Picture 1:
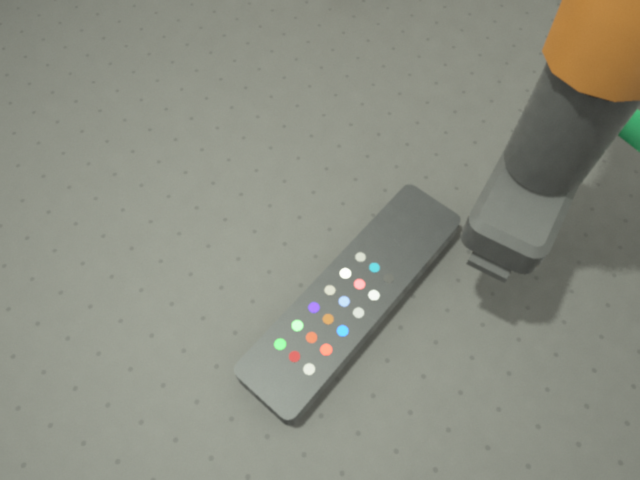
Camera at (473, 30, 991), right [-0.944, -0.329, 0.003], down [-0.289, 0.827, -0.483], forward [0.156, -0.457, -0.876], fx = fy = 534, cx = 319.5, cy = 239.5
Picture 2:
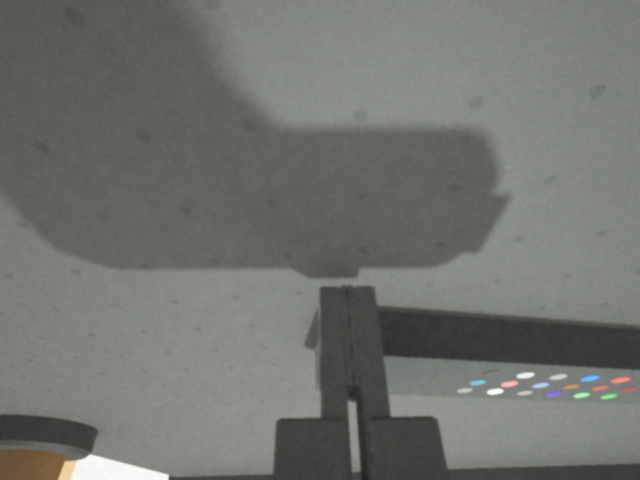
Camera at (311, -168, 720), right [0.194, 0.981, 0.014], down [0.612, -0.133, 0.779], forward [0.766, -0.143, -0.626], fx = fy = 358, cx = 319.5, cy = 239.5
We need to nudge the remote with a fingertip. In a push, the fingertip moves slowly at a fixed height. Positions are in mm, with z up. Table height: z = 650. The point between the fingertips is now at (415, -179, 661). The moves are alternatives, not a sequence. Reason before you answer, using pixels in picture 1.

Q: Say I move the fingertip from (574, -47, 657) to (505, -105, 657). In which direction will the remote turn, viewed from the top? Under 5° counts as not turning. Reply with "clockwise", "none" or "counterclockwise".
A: Center of mass: (354, 294)
Path: (210, 345) to (340, 298)
Looking along the push, its line passes 1 mm left of the center of mass.
The fingertip meets that side 62° from head-on, so it slides along it, and the force ends up right of the center of mass.
That turns it counterclockwise.
Answer: counterclockwise

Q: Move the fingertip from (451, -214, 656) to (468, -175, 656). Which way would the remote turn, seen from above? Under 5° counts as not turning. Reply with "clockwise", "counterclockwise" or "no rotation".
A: Center of mass: (354, 294)
Path: (453, 194) to (418, 230)
The line of the push goes through the center of mass.
That leaves almost no lever to turn it.
Answer: no rotation

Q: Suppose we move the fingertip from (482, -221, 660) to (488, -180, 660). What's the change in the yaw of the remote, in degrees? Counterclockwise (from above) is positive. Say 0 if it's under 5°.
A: Center of mass: (354, 294)
Path: (416, 173) to (394, 214)
Looking along the push, its line passes 1 mm right of the center of mass.
That leaves almost no lever to turn it.
Answer: 0

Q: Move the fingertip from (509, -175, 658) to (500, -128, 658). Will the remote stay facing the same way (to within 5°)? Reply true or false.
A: Center of mass: (354, 294)
Path: (364, 212) to (357, 271)
The line of the push goes through the center of mass.
The fingertip meets that side 58° from head-on, so it slides along it, and the force ends up left of the center of mass.
That turns it clockwise.
Answer: false

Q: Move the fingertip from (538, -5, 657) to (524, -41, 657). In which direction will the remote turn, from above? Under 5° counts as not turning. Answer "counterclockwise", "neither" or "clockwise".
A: Center of mass: (354, 294)
Path: (235, 429) to (279, 380)
The line of the push goes through the center of mass.
That leaves almost no lever to turn it.
Answer: neither

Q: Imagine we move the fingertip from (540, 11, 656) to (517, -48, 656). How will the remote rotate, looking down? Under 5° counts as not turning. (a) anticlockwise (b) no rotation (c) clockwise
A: Center of mass: (354, 294)
Path: (220, 454) to (293, 373)
Looking along the push, its line passes 3 mm right of the center of mass.
That leaves almost no lever to turn it.
Answer: b
